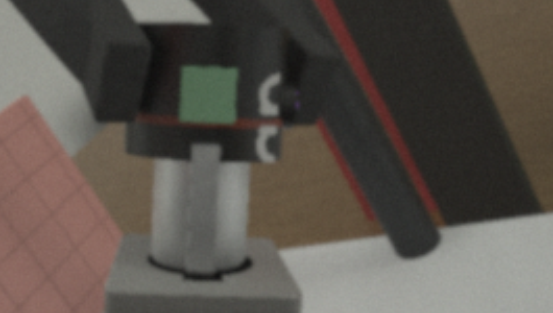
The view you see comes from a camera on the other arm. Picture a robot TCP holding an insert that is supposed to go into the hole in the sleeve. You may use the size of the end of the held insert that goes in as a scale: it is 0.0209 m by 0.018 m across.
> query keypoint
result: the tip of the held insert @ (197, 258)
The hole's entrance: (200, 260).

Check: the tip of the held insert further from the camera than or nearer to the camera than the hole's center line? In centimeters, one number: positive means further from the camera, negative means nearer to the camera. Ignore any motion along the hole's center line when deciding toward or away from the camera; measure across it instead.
0.07

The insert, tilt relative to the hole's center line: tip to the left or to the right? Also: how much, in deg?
0°
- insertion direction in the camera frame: [-0.04, 0.99, 0.11]
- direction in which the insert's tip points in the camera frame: [-0.05, 0.99, 0.11]

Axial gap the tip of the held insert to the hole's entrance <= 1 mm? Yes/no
yes
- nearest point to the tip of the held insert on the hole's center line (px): (200, 259)
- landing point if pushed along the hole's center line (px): (197, 259)
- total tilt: 0°
